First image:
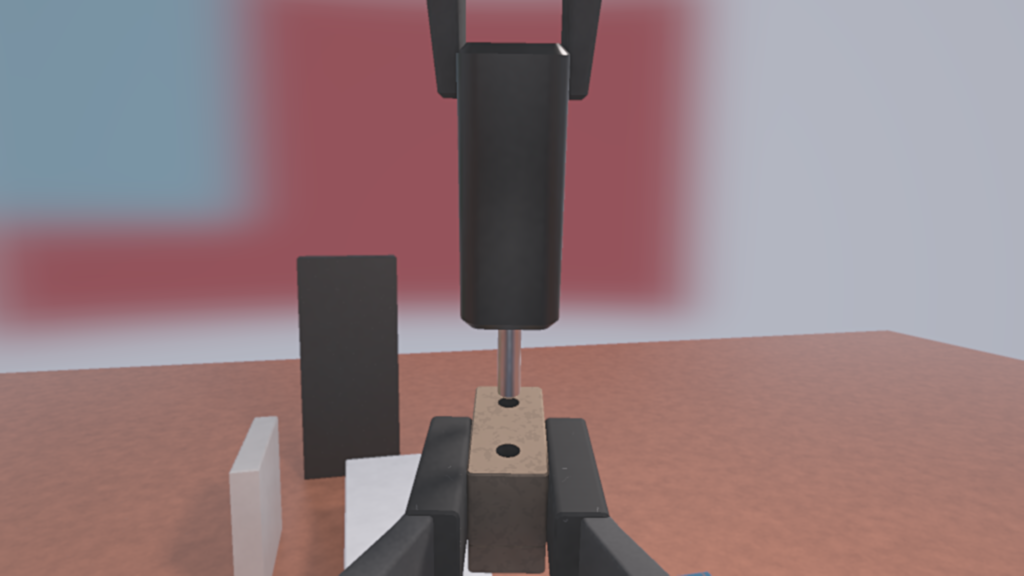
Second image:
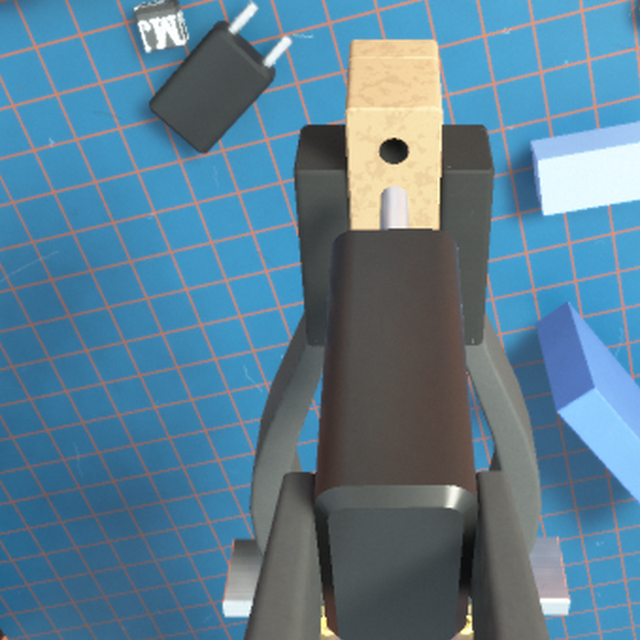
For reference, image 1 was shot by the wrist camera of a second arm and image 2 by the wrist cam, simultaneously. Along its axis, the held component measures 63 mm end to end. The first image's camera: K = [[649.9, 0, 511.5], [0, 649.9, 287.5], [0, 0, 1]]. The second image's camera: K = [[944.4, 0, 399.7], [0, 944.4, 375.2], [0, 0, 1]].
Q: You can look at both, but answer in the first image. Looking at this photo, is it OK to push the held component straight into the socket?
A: Yes. It's lined up and straight, so push it straight in.
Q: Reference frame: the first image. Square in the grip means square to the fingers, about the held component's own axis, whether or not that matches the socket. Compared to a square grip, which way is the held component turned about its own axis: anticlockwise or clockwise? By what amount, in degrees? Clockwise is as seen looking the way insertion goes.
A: 0 deg
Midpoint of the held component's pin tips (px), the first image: (509, 371)
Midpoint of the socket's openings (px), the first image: (508, 424)
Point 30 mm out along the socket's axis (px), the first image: (510, 293)
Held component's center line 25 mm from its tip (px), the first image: (510, 255)
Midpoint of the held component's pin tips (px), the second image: (394, 244)
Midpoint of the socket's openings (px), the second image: (394, 199)
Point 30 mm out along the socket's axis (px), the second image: (394, 315)
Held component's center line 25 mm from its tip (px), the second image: (395, 351)
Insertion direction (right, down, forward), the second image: [-0.01, -0.71, 0.70]
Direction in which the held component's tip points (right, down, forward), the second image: [-0.01, -0.71, 0.70]
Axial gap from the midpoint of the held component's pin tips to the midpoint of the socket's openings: 12.7 mm
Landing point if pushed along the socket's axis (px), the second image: (394, 199)
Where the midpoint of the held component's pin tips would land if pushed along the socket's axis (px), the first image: (508, 424)
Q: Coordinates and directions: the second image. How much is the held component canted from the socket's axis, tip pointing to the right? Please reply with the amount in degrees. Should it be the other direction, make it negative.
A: 0
